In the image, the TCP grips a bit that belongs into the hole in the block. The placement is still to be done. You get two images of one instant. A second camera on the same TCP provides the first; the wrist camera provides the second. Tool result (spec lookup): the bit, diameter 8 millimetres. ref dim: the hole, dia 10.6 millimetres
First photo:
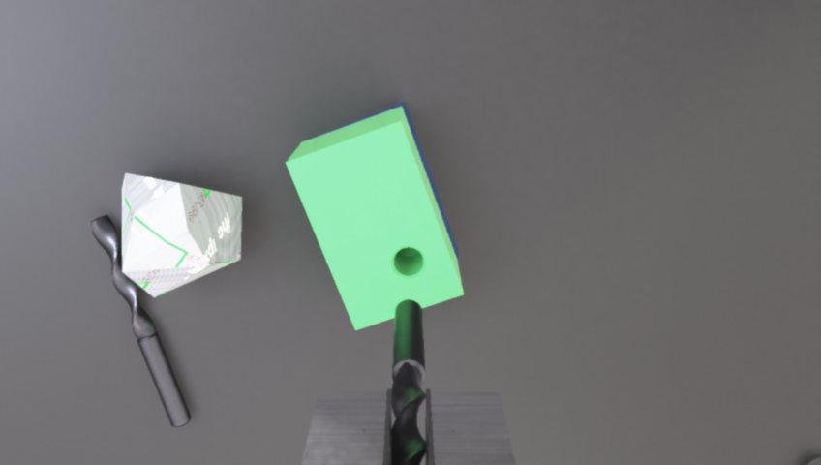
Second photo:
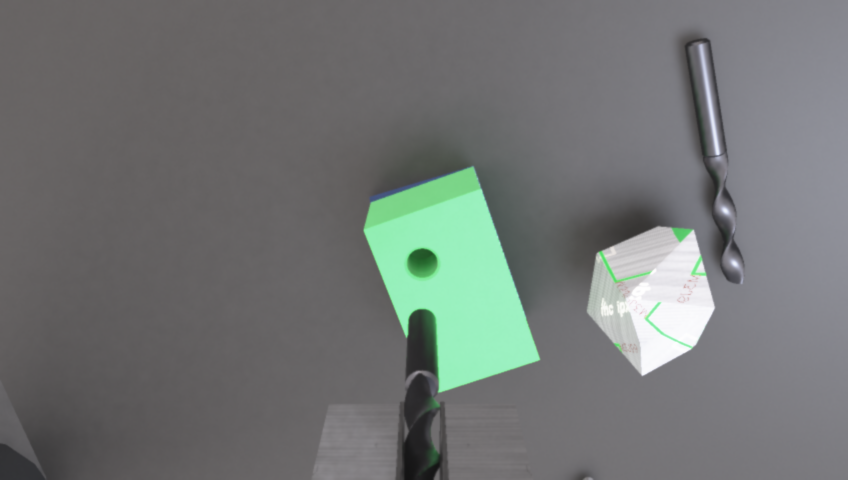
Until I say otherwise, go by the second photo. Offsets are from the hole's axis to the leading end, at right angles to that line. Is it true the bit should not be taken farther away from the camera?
Yes
